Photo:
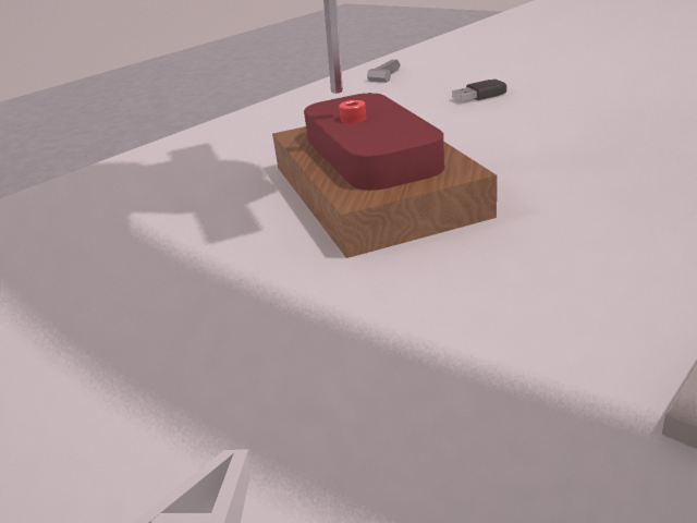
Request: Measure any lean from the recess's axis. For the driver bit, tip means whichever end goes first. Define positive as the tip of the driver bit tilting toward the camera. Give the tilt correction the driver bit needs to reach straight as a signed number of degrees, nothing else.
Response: 7
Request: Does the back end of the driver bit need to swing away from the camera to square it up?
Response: Yes
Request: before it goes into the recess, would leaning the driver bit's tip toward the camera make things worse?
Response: no
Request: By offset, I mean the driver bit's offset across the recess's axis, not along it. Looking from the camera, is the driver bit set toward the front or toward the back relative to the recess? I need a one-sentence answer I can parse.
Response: It is set toward the back.
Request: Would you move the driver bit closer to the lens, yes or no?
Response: Yes
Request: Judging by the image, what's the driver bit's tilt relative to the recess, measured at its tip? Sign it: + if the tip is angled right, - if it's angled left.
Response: -2°
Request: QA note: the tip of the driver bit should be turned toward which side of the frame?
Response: Right
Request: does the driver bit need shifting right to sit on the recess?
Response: yes
